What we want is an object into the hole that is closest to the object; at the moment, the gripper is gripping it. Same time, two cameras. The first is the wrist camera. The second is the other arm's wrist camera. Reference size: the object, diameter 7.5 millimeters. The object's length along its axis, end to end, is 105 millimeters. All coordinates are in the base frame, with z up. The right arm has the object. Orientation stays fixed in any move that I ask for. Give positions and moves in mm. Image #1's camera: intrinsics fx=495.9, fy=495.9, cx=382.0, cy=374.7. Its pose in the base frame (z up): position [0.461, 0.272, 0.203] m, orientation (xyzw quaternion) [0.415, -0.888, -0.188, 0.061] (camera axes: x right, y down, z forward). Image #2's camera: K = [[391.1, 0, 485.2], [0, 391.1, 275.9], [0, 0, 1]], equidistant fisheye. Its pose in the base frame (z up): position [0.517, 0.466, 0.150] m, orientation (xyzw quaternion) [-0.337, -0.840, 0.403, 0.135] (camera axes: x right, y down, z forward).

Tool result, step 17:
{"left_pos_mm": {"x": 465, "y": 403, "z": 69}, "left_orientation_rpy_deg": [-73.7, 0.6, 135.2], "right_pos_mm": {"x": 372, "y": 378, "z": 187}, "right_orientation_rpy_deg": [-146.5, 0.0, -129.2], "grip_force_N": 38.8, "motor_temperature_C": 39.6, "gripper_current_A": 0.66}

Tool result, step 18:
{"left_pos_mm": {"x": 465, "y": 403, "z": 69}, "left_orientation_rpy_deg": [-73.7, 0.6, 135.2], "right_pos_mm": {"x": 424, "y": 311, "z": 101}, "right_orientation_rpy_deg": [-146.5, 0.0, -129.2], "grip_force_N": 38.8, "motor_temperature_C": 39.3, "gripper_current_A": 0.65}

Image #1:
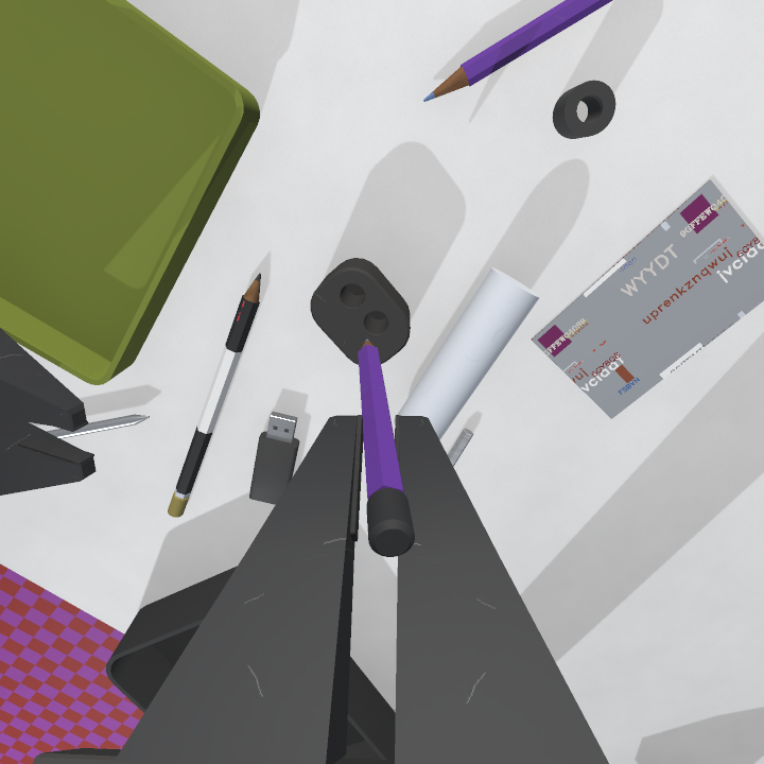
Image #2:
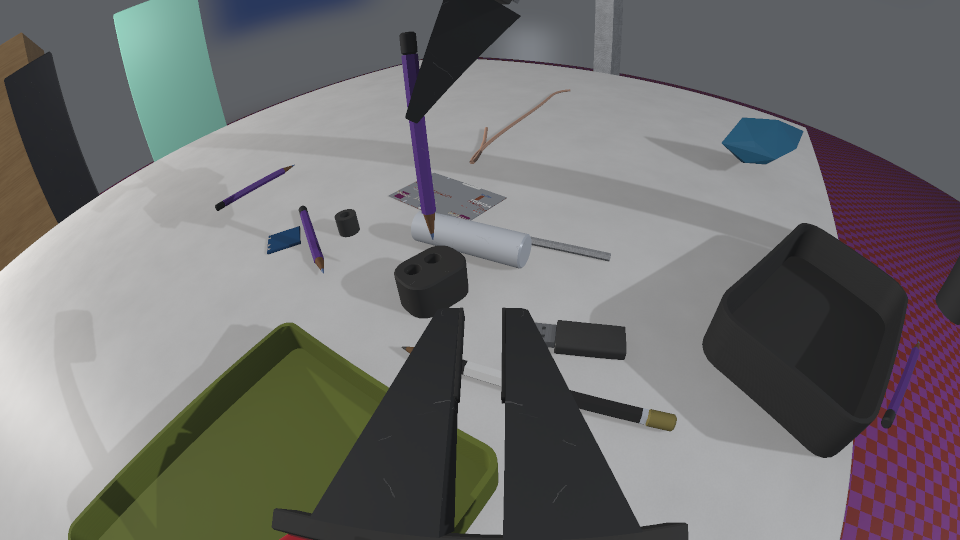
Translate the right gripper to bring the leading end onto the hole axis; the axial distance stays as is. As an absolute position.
{"x": 424, "y": 308, "z": 101}

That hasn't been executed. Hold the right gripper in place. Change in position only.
{"x": 0, "y": 0, "z": 0}
